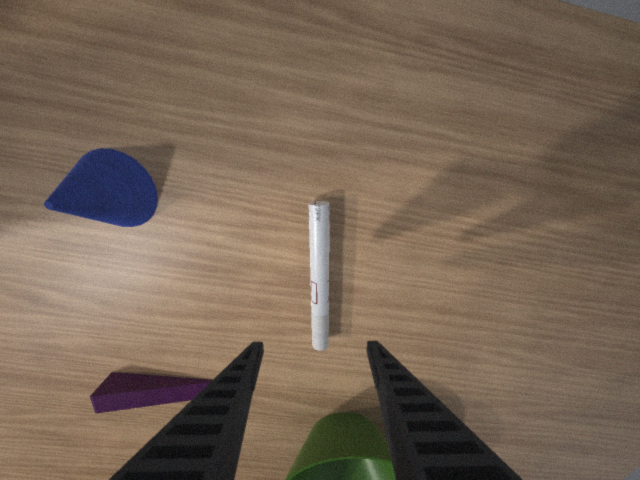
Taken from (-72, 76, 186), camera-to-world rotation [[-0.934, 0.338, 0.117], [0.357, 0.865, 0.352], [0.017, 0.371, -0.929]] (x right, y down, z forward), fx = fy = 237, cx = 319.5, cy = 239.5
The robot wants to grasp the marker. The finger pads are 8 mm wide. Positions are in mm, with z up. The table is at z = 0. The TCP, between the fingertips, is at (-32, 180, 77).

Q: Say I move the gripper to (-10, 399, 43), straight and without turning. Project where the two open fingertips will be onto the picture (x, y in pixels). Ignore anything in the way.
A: (342, 472) and (399, 471)

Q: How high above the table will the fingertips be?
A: 43 mm

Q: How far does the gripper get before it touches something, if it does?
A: About 158 mm
